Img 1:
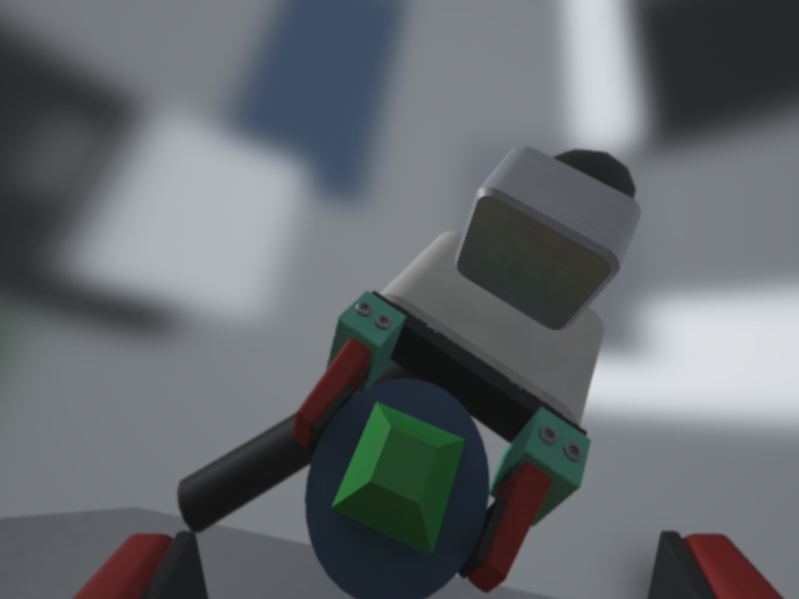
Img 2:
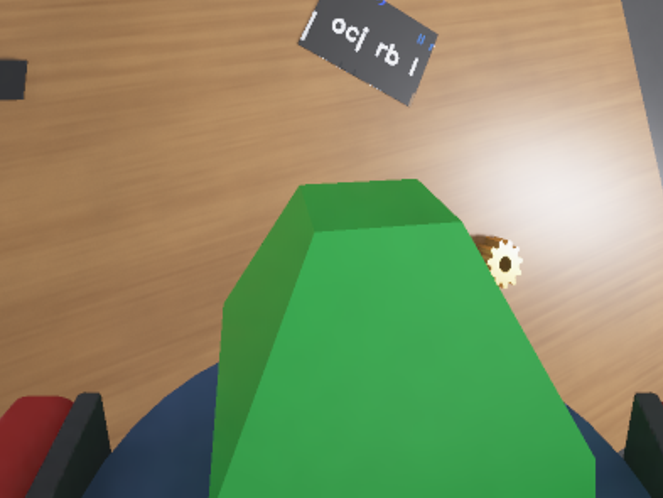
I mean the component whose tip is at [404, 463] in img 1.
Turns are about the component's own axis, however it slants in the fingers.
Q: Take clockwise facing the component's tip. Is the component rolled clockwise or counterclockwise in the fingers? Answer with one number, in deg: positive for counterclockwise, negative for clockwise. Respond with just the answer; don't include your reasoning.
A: 13

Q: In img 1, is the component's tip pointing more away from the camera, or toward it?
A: toward

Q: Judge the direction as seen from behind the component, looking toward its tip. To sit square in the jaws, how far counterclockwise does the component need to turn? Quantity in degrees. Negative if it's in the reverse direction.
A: 13
